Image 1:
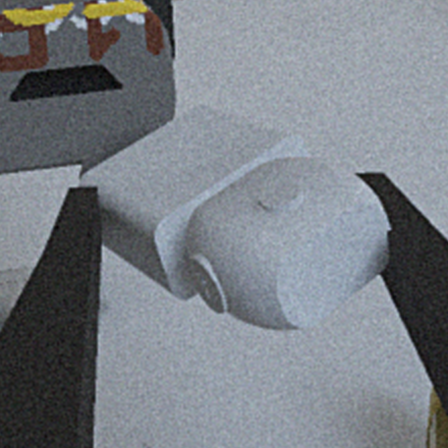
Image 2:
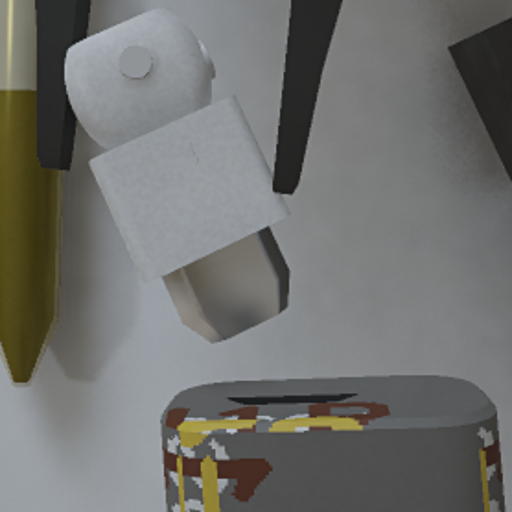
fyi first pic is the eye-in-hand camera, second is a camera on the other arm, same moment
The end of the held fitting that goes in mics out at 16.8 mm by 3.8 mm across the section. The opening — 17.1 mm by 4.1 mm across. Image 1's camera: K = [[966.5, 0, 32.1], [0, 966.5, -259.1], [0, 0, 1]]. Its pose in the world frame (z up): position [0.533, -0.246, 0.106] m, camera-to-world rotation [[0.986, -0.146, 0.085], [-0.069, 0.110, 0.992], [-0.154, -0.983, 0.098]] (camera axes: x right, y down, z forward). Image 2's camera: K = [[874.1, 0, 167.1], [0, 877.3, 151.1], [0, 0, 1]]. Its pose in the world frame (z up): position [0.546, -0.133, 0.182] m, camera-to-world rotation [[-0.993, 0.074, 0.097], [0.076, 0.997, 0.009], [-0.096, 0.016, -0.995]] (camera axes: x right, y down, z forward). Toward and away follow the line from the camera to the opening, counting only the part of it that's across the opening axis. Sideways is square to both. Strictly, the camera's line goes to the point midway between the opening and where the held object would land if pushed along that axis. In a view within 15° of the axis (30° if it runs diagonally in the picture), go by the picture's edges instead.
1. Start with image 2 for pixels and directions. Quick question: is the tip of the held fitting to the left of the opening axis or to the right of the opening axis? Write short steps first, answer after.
Tip at [251, 325], opening at [291, 399]
Gap along the axis ≈ 8.4 mm
Pushed straight in, it lands at [256, 387]
Its miss has a component of 33.8 px to the left
Scale that way ≈ 7.58 px/mm
Offset = 33.8 / 7.58 = 4.5 mm
Final answer: left
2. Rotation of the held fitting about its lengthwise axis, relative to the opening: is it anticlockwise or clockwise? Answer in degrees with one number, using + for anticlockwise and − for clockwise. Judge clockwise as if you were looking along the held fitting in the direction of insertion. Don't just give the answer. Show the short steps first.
Across its tip, its midline runs from [214, 344] to [288, 307]
Matched to the opening, that would run from [213, 342] to [289, 309]
So it's rolled about 15° anticlockwise
Final answer: 15
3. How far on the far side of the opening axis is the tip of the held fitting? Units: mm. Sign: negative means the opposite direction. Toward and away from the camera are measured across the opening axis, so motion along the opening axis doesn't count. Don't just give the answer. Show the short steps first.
Image 2: tip at [251, 325], opening at [291, 399]
Image 1: tip at [111, 148], opening at [65, 81]
Let g be the gap along the axis, d the offset away from image 2's camera, and s the offset to the right in image 2
s ≈ -4.5 mm
In image 2 it looks 9.9 mm out along the axis: 0.97 g + 0.24 d = 9.9
In image 1 it looks 10.5 mm out along the axis: 0.3 g + 0.93 d - 0.2 s = 10.5
Solving: g = 8.3 mm, d = 7.6 mm
Final answer: 7.6
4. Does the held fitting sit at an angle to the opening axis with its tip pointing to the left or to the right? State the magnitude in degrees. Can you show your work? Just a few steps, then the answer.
Tip at [251, 325]
30 mm back along its center line: [160, 127]
If it were straight, that would be at [235, 108]
The difference has a component of 76.1 px to the left
At about 7.17 px/mm, that's 76.1 / 7.17 = 10.6 mm
Its tail end leans asin(10.6 / 30) = 21° that way, so its tip points to the right
Final answer: 21° right
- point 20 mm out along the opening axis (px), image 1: [82, 127]
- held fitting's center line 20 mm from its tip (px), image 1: [192, 189]
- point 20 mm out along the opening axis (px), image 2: [279, 242]
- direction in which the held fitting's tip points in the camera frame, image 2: [0.42, 0.91, -0.05]
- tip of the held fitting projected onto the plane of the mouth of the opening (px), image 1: [102, 127]
